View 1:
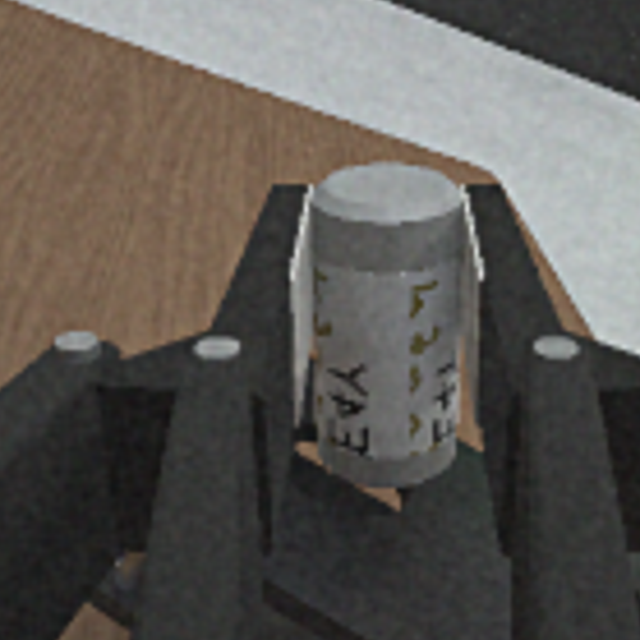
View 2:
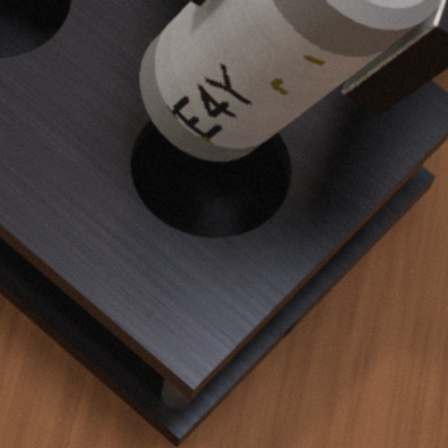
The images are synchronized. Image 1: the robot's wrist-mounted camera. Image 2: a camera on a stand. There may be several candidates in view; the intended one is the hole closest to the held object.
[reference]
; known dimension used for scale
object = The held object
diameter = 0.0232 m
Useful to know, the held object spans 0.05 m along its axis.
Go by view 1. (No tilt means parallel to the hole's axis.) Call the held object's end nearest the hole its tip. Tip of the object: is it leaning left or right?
Right.
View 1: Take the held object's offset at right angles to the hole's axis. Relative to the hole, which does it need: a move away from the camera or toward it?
away
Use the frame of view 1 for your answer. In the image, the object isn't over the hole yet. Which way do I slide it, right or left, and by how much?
Left, 5.9 mm
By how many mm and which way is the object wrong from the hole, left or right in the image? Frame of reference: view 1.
5.9 mm right
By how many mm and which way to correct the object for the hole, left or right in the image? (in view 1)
5.9 mm left
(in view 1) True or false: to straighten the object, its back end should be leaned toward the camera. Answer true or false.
false
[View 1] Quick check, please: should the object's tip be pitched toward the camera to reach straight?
Yes
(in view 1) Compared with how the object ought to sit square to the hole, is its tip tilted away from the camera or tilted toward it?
Away from the camera
